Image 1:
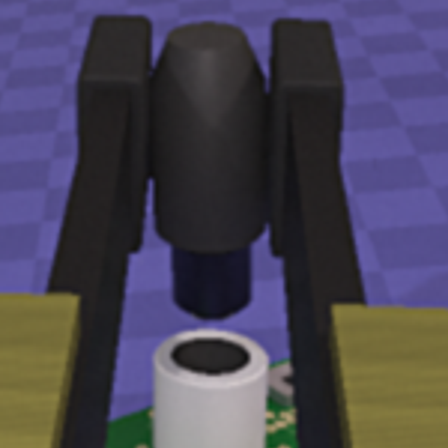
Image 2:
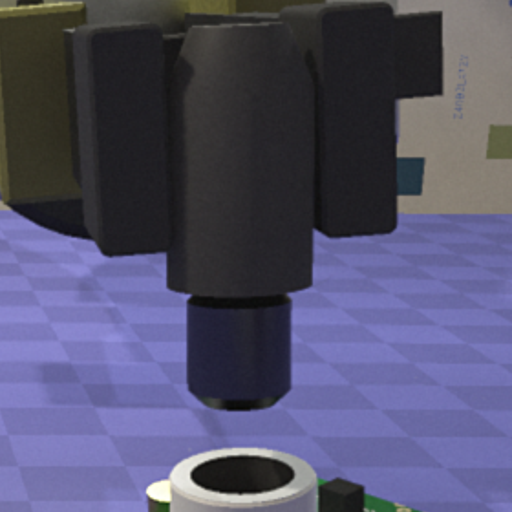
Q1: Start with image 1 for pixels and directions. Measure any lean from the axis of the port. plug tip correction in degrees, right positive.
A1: -2
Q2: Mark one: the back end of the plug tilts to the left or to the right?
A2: left
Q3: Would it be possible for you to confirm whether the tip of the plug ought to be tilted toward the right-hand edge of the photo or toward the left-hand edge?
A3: It ought to be tilted toward the left-hand edge.
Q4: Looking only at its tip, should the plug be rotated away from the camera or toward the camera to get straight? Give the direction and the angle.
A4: Toward the camera, 7°
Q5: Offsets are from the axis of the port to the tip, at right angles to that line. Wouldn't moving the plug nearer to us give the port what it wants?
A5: No
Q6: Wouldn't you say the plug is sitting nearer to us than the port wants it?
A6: Yes
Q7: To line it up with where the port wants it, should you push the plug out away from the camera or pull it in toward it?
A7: Push out
